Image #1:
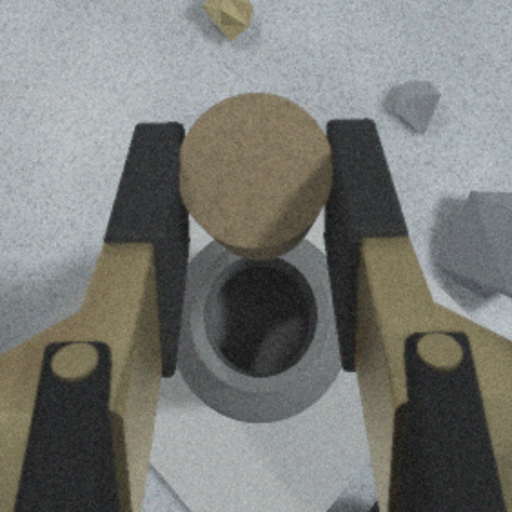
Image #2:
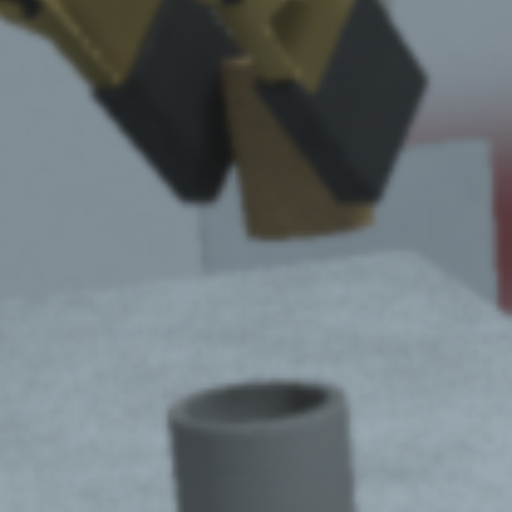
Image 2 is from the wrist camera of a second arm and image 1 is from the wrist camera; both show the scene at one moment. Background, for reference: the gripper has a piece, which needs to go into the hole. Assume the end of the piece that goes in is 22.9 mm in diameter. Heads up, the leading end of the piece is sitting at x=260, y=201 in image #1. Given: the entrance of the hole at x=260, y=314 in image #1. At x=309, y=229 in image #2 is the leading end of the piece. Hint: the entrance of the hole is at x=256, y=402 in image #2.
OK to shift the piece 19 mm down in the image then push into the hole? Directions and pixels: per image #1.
Yes. It's already straight, so go ahead.
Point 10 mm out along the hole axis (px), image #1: x=260, y=312
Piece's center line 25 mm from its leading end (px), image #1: x=255, y=171
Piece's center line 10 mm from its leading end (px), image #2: x=304, y=168
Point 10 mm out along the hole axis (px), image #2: x=251, y=343
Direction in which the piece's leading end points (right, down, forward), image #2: [0.12, 0.95, 0.29]
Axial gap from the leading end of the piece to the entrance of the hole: 25 mm
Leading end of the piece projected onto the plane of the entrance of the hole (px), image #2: x=321, y=374
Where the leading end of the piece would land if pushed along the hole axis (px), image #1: x=259, y=220
